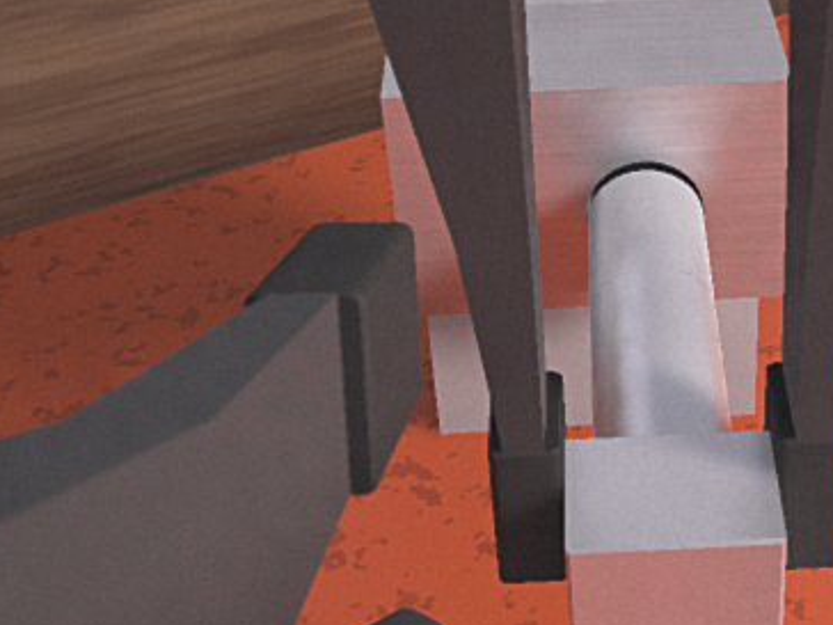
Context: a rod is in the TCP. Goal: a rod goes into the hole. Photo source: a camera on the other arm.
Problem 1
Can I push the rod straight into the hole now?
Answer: Yes. It's lined up and straight, so push it straight in.

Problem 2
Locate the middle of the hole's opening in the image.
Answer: (644, 211)

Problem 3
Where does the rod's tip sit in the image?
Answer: (645, 215)

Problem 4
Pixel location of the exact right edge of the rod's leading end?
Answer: (693, 209)

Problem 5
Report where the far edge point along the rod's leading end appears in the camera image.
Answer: (650, 255)

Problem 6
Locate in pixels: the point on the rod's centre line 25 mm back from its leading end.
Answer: (652, 303)

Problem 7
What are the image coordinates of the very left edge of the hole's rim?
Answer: (586, 219)

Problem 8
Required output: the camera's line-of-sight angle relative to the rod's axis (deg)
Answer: 33

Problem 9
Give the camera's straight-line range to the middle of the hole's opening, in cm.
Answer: 26.7 cm

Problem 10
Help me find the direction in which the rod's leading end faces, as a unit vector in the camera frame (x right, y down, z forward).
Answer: [-0.08, -0.55, 0.83]

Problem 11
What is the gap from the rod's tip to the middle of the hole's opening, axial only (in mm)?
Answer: 1

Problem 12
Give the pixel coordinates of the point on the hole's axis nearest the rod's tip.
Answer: (645, 216)

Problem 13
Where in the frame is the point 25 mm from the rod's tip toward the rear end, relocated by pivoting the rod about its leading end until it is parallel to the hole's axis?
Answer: (656, 306)

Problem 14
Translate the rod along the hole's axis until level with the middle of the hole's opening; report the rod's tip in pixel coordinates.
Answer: (644, 210)
